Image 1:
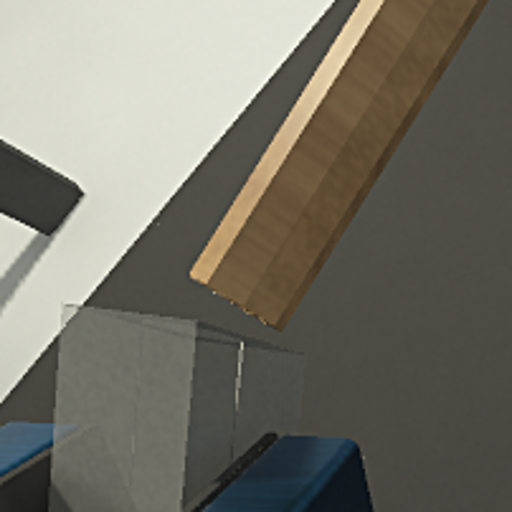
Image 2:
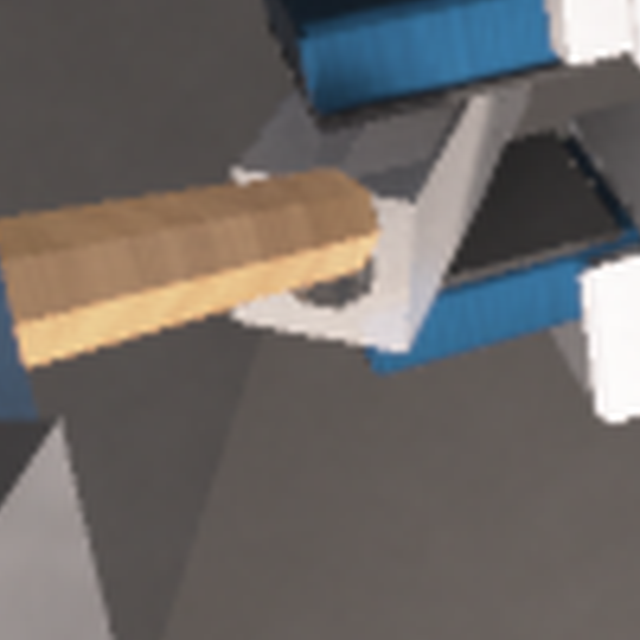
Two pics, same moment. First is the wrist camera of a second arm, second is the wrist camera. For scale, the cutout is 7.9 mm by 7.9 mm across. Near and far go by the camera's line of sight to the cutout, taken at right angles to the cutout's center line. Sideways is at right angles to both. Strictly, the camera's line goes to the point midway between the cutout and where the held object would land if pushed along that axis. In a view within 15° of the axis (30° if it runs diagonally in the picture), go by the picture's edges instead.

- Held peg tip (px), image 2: (329, 222)
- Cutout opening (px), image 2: (322, 263)
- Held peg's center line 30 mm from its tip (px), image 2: (104, 273)
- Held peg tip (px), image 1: (236, 305)
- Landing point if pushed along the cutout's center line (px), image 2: (340, 205)
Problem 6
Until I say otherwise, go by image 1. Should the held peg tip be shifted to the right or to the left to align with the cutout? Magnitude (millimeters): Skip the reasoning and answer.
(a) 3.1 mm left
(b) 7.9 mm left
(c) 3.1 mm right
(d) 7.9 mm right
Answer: a
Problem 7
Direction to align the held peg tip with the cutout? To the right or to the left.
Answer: Left
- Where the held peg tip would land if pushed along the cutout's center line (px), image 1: (233, 334)
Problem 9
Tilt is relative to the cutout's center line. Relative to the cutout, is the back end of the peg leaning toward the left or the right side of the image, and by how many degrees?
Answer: Toward the right side, 22 degrees
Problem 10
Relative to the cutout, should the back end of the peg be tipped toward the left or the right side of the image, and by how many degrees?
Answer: Toward the left side, 22 degrees
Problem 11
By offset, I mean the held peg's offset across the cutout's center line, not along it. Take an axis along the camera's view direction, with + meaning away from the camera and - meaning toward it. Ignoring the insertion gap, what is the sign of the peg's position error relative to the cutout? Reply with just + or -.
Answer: -
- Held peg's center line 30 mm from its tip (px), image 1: (407, 32)
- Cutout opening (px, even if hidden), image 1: (194, 331)
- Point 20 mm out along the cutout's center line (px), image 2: (232, 411)
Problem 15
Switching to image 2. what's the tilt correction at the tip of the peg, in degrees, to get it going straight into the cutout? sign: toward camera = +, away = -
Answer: +16°
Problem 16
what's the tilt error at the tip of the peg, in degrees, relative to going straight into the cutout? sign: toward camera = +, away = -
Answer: -16°
